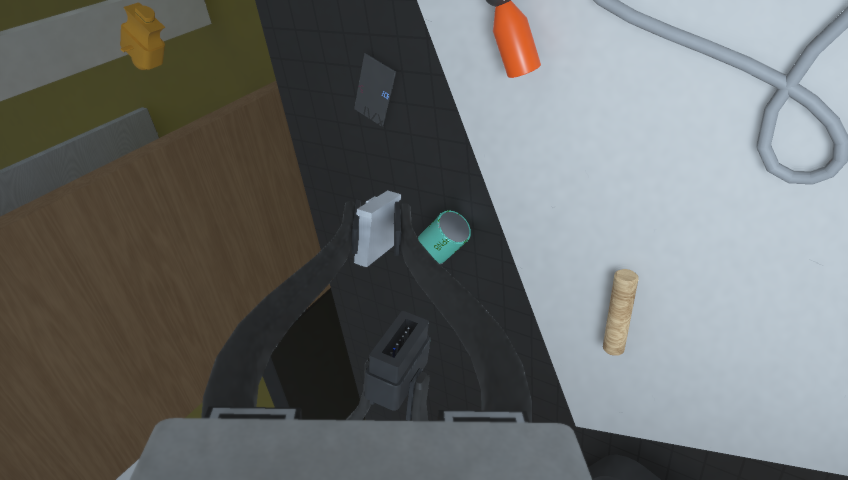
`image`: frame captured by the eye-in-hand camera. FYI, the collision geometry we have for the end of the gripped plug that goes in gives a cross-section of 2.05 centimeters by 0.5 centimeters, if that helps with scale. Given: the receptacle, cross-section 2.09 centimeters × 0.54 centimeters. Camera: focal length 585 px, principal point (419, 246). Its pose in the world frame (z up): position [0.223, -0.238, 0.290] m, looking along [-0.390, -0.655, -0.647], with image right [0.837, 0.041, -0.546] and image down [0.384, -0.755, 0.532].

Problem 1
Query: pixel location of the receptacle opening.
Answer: (400, 337)
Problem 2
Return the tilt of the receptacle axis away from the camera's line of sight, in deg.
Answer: 44
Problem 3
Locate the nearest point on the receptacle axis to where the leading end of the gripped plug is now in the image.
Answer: (406, 266)
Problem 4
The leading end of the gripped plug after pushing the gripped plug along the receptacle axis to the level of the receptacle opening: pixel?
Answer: (371, 325)
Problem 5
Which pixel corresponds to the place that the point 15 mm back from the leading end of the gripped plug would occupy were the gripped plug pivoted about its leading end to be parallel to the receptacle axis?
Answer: (376, 220)
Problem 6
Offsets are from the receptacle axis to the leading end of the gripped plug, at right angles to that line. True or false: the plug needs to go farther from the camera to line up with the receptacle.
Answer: False
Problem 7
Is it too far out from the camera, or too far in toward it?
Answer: Too far out from the camera, 5.6 mm.
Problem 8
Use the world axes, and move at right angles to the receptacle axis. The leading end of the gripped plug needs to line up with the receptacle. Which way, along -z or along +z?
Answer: -z
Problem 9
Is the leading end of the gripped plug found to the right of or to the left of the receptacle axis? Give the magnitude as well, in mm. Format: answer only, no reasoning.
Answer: 11.6 mm left
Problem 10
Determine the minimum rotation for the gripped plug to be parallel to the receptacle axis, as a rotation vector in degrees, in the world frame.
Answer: [11, 0, -4]
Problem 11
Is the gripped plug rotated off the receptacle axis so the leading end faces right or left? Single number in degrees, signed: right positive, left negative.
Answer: -3
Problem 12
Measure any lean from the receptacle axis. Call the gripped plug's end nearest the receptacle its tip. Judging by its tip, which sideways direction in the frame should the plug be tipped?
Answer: Right
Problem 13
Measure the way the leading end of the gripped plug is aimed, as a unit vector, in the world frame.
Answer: [0.07, -0.96, 0.26]
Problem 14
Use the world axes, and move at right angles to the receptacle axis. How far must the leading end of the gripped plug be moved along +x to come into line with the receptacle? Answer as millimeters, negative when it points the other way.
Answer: 12.8
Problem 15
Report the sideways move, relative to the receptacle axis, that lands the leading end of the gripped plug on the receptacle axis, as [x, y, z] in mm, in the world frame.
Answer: [12.8, -0.1, -1.5]
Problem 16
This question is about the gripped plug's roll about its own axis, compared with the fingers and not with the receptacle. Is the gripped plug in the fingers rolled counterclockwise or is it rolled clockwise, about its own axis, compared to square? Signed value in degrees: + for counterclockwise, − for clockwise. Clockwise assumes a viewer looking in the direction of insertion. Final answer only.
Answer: -27
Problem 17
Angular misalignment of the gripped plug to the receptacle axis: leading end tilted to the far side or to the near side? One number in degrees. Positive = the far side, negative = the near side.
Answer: -11
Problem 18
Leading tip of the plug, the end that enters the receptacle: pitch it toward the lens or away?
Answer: Away
